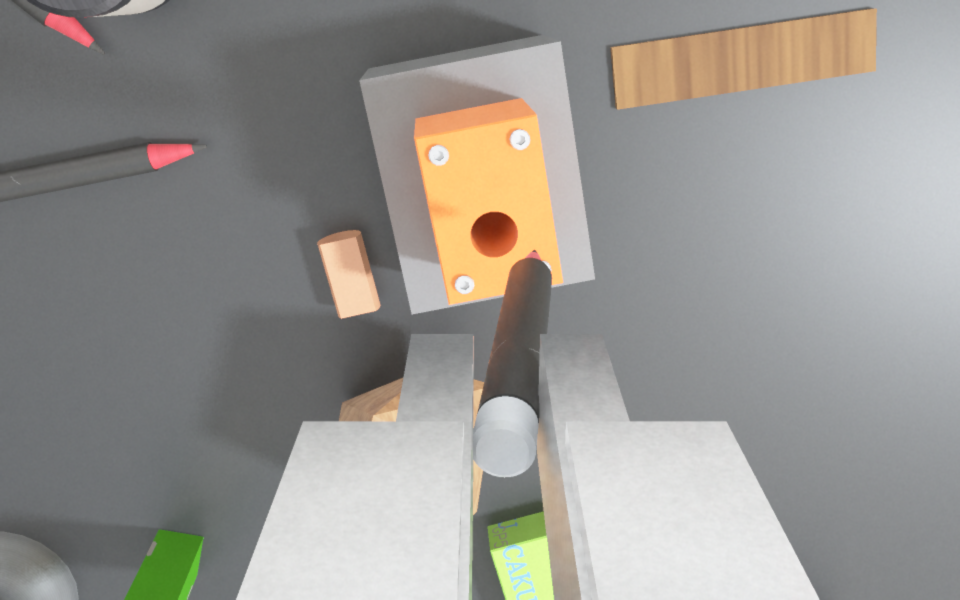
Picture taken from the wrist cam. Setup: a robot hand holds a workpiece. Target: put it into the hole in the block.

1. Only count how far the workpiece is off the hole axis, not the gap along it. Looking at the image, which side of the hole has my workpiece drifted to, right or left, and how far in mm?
Right, 8 mm
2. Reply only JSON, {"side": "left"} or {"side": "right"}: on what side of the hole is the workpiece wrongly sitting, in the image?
{"side": "right"}
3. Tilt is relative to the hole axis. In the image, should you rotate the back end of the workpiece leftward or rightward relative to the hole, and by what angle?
Rightward, 10°
